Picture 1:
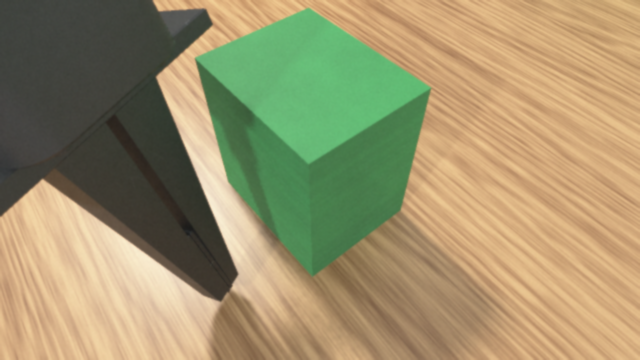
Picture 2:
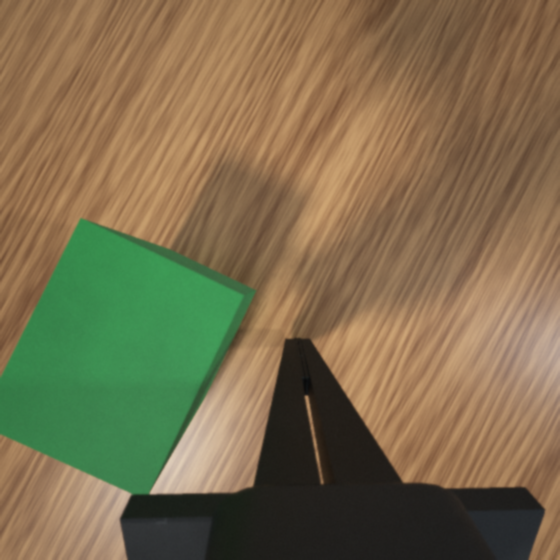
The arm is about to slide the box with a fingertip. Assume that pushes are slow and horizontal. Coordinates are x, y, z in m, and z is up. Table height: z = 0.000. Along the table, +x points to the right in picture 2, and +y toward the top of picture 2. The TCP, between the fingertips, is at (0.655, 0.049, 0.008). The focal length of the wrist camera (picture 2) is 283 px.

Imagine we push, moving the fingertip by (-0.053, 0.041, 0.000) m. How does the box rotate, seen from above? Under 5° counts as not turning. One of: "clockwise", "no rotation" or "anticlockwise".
anticlockwise
